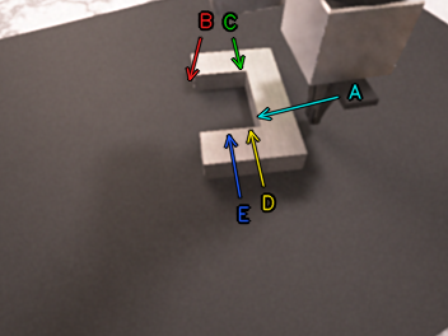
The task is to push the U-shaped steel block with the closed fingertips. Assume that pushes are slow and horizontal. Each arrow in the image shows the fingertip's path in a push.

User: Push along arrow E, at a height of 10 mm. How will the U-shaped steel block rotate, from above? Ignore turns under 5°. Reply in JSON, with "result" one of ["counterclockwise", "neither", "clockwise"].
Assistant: {"result": "clockwise"}

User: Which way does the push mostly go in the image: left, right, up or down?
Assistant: up

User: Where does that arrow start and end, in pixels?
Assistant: From (240, 197) to (229, 136)
